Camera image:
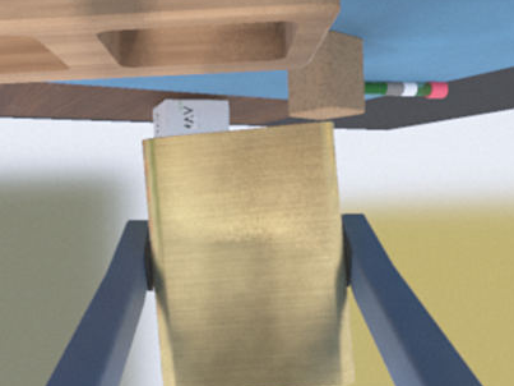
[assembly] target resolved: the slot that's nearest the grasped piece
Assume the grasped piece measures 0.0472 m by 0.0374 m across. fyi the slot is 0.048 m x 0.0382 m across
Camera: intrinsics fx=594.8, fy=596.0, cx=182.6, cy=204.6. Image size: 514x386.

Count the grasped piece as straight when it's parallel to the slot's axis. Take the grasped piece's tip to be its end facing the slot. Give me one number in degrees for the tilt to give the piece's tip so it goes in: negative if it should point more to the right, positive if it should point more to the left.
-3°

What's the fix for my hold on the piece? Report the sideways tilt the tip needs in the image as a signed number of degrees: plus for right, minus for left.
3°

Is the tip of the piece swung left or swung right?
It's swung left.

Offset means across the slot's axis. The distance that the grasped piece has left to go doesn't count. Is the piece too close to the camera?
No.

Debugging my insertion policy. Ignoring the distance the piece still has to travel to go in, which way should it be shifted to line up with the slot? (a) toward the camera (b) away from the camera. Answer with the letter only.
a

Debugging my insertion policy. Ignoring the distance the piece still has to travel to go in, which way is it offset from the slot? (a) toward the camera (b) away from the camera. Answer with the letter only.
b

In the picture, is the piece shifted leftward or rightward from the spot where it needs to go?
It's shifted rightward.
